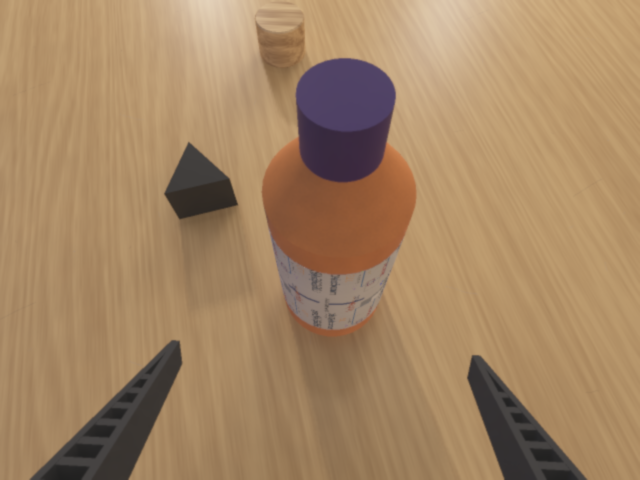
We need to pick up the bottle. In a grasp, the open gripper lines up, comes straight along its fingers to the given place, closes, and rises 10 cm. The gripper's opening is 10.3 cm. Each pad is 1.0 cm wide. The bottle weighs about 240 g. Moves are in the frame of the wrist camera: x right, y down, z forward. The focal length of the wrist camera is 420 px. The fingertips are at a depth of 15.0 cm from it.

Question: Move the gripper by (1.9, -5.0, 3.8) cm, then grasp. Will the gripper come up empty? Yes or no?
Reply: No

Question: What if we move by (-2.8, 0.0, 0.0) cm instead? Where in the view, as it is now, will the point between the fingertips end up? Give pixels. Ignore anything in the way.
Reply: (246, 359)

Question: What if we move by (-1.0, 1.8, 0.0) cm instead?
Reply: (296, 409)

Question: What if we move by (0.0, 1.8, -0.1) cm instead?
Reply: (324, 411)

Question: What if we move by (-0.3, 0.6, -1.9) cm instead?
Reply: (314, 397)

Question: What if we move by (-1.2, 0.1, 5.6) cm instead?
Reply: (298, 328)

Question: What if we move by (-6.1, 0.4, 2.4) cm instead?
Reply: (176, 353)
